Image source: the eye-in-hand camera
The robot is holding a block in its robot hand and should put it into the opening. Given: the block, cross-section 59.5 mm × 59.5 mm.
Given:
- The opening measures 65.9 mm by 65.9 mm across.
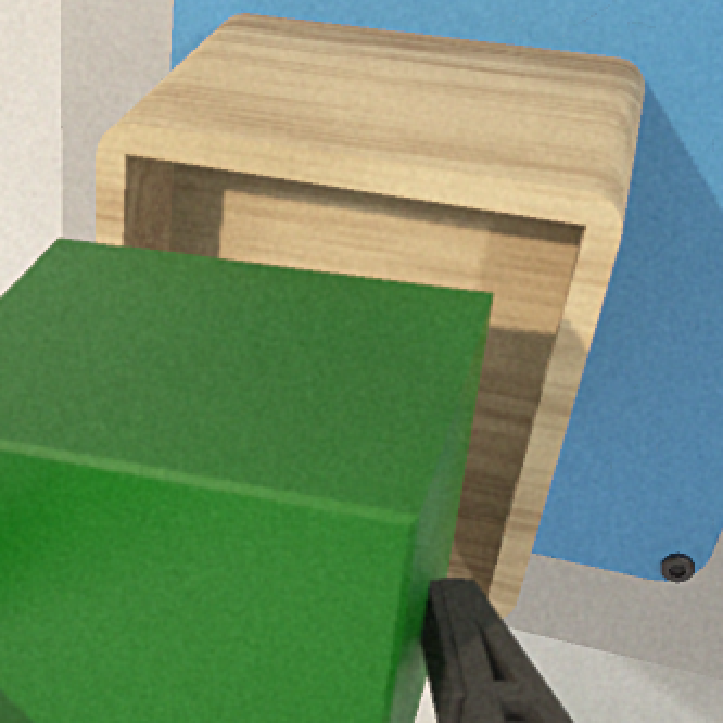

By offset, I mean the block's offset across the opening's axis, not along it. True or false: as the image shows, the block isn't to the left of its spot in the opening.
False

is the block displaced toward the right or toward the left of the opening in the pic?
toward the left

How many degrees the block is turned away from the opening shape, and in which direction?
3.0° counterclockwise

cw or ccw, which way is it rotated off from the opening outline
ccw

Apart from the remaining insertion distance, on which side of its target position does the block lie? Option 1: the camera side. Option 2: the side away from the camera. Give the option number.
2

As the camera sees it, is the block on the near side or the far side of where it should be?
the far side

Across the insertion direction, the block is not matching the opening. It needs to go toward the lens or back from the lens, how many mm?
Toward the lens, 2 mm.
